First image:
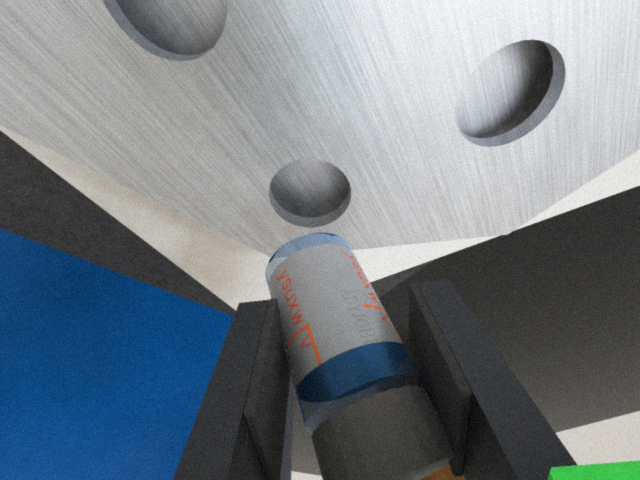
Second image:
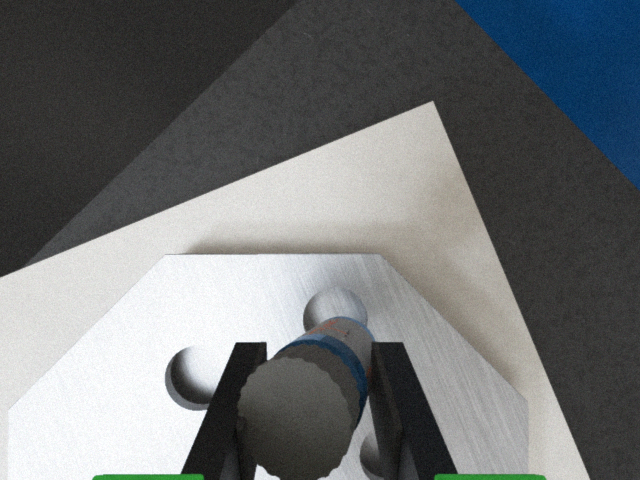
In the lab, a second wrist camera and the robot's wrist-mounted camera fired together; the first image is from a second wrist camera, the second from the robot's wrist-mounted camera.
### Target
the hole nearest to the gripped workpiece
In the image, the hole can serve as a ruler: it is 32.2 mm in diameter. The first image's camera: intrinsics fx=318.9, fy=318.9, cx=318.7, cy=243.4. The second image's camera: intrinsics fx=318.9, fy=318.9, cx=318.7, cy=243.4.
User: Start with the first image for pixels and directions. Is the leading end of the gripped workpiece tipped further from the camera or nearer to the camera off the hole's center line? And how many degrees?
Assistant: 2 degrees nearer

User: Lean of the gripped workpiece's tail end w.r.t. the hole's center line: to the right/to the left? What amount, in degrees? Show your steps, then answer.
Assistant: Leading end at (307, 261)
50 mm back along its center line: (381, 446)
If it were straight, that would be at (305, 459)
The difference has a component of 77.6 px to the right
At about 5.3 px/mm, that's 77.6 / 5.3 = 14.6 mm
Its tail end leans asin(14.6 / 50) = 17° that way, so its leading end points to the left
Final answer: 17 degrees right

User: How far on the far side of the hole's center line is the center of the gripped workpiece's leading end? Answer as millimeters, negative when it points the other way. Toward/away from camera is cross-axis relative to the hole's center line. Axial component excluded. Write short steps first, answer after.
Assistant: The first image: leading end at (307, 261), hole at (310, 196)
The second image: leading end at (343, 351), hole at (335, 319)
Let g be the gap along the axis, d the offset away from the first image's camera, and s the offset to the right in the first image
s ≈ -0.6 mm
In the first image it looks 19.2 mm out along the axis: 0.57 g + 0.82 d = 19.2
In the second image it looks 11.8 mm out along the axis: 0.24 g - 0.87 d - 0.44 s = 11.8
Solving: g = 37.8 mm, d = -2.8 mm
Final answer: -2.8
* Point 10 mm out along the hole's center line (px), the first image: (309, 211)
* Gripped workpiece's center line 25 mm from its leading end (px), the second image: (327, 371)
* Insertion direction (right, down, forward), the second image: [-0.02, 0.01, 1.00]
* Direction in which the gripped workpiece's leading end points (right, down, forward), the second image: [0.26, 0.08, 0.96]
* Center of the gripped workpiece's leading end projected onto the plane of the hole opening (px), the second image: (335, 325)
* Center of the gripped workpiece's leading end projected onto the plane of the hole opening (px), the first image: (308, 189)
